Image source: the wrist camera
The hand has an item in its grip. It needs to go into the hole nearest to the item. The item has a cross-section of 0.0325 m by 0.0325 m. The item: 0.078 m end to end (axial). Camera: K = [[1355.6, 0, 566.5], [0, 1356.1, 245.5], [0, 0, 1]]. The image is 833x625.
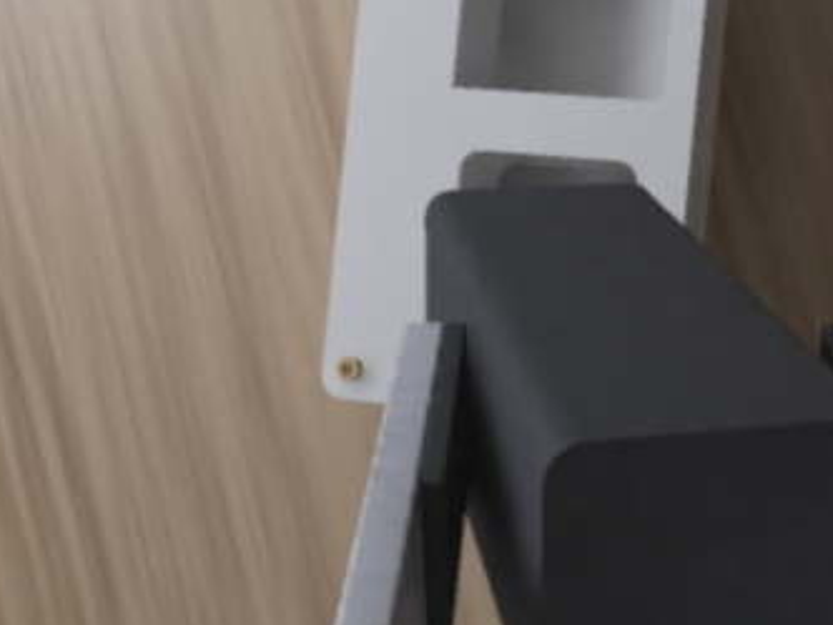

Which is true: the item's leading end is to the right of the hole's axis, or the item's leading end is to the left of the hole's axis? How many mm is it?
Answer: 12.4 mm right
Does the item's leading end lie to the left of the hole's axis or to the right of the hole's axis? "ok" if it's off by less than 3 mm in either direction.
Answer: right
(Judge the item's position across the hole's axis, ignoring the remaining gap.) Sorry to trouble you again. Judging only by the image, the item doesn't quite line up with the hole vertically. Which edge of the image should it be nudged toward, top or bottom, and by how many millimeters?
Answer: Top, 8.8 mm
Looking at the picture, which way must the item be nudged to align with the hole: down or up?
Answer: Up
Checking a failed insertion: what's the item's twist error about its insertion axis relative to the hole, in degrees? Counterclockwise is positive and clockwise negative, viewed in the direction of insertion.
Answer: 4°
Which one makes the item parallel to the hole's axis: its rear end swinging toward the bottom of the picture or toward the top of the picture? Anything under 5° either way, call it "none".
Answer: up
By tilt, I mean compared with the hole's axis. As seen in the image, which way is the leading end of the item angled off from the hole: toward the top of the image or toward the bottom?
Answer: top
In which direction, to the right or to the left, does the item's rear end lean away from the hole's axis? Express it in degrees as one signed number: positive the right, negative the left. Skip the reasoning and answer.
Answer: +26
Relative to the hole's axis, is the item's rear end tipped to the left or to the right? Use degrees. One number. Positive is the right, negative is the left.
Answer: +26
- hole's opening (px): [539, 247]
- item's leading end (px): [539, 296]
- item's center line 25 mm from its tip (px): [580, 364]
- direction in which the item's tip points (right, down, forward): [-0.22, -0.31, 0.92]
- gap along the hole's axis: 45.7 mm
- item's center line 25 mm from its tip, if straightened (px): [486, 295]
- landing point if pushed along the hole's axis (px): [608, 297]
